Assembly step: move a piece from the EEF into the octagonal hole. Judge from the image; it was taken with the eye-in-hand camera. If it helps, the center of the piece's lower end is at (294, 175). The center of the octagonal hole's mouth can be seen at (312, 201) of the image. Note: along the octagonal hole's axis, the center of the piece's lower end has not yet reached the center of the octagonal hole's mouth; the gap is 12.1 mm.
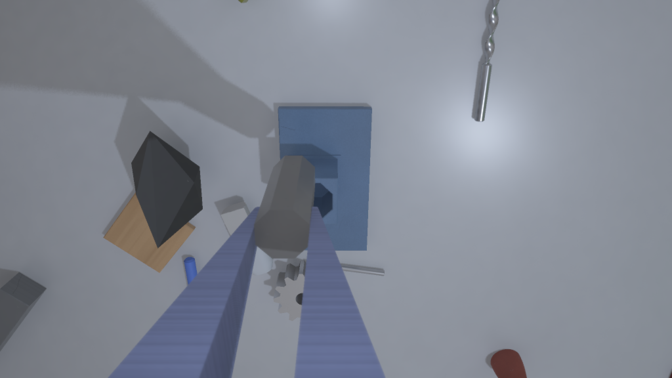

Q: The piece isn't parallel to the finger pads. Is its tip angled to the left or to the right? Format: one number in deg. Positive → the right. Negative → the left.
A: 0

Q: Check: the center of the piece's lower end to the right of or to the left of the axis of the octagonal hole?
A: Left

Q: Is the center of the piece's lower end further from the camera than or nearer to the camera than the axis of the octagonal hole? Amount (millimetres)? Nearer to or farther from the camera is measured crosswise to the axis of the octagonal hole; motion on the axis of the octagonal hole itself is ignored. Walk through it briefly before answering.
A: Tip at (294, 175), octagonal hole at (312, 201)
Gap along the axis ≈ 12.1 mm
Pushed straight in, it lands at (296, 167)
Its miss has a component of 31.8 px nearer to the camera
Scale that way ≈ 1.68 px/mm
Offset = 31.8 / 1.68 = 18.9 mm
Answer: 18.9 mm nearer
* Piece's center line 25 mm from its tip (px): (290, 194)
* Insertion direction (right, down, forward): [0.01, -0.39, 0.92]
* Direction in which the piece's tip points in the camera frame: [0.00, -0.38, 0.92]
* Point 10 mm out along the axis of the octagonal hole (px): (311, 209)
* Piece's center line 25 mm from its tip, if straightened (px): (289, 195)
